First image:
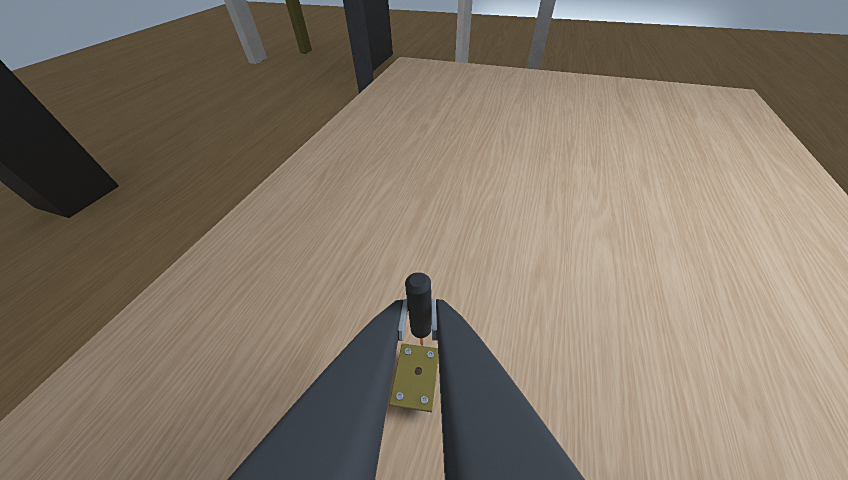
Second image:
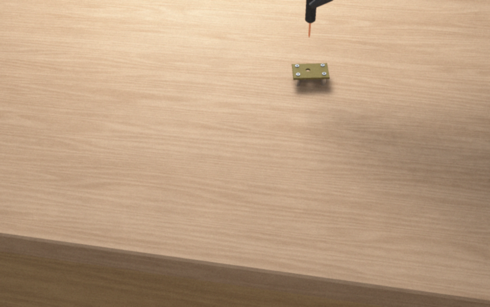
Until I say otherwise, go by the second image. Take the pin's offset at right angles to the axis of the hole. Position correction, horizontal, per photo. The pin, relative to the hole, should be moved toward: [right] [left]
Right
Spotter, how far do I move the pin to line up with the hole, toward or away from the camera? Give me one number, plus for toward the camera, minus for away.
+3.5 mm
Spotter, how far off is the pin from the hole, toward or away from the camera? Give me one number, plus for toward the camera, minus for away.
-3.5 mm
